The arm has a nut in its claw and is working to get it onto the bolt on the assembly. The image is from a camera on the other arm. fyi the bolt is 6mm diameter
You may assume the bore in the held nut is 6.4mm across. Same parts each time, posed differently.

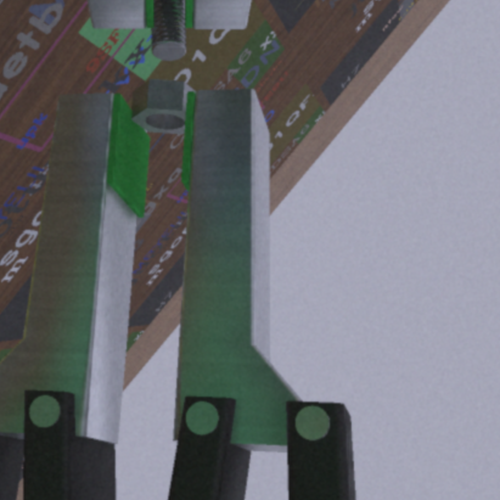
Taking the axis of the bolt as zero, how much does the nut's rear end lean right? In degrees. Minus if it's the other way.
-4

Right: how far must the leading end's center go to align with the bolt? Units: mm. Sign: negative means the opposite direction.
0.3

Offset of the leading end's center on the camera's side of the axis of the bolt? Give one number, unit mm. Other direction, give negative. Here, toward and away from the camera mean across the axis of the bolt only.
3.4

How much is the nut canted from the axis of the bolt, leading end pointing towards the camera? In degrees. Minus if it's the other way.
6

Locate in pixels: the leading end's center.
(167, 92)

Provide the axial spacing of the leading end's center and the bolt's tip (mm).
9.6

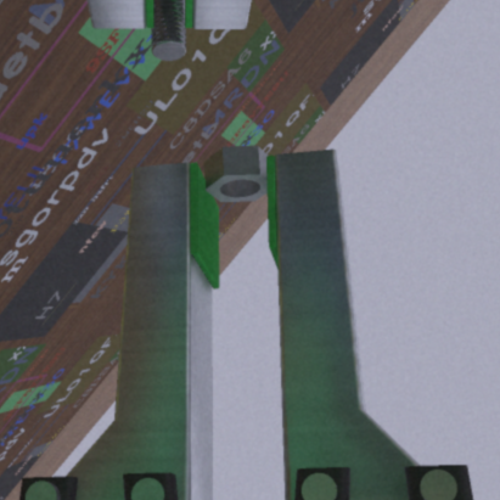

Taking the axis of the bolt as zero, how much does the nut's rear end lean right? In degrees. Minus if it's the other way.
2

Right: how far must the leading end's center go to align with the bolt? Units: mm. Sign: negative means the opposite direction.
-11.0

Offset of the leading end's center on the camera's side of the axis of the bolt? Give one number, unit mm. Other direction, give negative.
2.6

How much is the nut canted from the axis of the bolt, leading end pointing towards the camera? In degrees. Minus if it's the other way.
-1

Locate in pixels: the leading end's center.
(238, 159)

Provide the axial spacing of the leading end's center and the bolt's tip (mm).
21.5

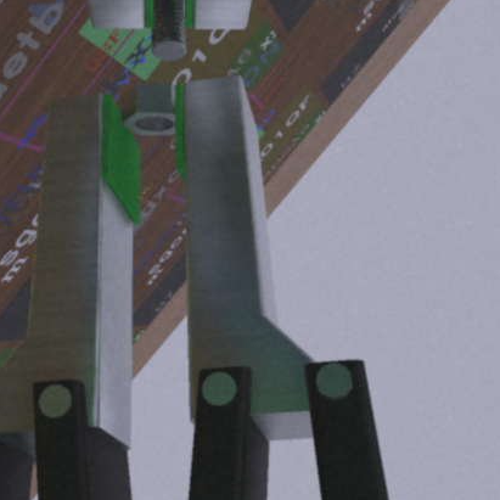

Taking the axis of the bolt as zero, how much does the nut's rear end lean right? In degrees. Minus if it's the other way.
0

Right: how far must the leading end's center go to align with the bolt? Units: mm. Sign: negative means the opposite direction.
2.4

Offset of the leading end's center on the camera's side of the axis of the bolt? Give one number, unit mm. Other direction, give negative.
2.0

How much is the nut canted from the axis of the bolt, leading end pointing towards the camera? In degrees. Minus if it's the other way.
7

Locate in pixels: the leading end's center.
(154, 94)

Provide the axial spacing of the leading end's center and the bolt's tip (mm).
9.3

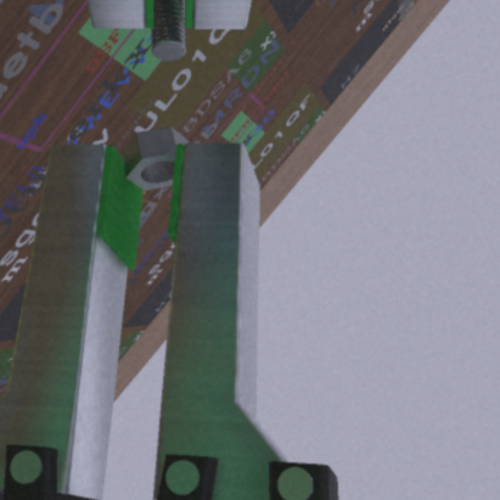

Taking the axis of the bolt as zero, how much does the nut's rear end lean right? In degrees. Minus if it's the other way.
10

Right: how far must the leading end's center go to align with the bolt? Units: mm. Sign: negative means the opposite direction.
2.4

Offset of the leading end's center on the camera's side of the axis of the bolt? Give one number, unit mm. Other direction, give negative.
1.3

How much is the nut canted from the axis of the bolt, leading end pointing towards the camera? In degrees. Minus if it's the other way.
-6

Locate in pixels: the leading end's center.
(154, 145)

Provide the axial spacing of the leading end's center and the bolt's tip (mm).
18.1

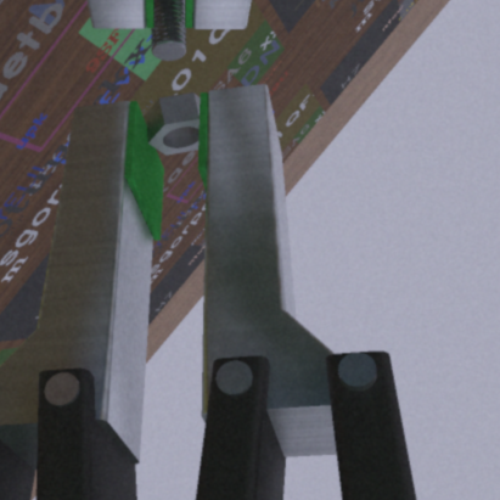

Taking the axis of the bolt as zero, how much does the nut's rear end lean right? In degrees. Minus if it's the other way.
10

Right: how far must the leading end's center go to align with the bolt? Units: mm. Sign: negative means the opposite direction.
-1.2

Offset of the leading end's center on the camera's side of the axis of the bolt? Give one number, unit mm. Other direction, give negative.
2.4

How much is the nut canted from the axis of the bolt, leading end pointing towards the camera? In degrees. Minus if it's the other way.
-3

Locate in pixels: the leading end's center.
(176, 110)

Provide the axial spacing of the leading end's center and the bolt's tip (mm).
12.4

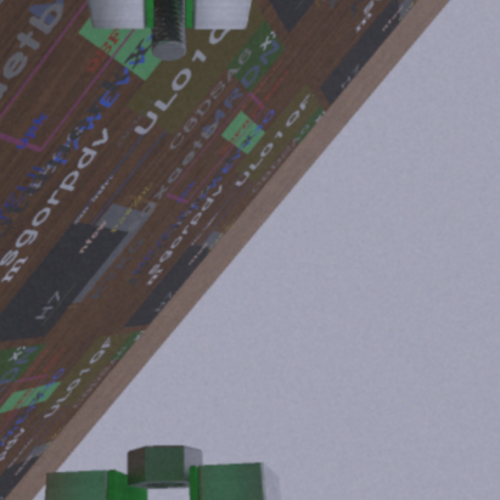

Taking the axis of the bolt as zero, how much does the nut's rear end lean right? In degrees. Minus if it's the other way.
0

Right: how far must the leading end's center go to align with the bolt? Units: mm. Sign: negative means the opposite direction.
1.1

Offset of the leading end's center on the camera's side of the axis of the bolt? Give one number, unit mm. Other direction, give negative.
-0.2

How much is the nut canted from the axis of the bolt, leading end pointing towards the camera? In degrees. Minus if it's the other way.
0

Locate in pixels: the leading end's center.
(164, 450)

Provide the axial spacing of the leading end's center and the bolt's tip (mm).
66.9

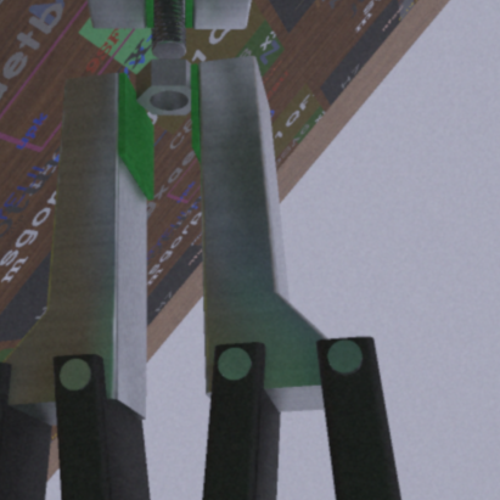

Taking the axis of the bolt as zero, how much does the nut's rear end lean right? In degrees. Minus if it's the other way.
0

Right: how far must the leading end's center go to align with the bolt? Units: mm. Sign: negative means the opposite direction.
0.0

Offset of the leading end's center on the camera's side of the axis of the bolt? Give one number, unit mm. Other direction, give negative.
0.0

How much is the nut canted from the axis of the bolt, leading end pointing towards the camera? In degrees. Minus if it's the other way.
0

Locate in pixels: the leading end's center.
(168, 73)

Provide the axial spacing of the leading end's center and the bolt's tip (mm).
4.2

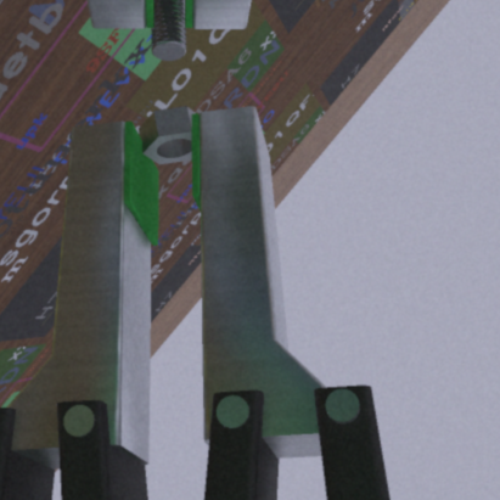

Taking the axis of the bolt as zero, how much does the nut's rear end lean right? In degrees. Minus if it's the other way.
9

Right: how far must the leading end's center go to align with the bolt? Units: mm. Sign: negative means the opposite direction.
-0.2

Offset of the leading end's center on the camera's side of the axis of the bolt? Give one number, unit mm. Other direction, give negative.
-4.5

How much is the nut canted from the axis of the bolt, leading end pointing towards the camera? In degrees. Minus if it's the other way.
-2

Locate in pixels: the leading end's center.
(170, 122)

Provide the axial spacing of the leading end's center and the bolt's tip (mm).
10.8
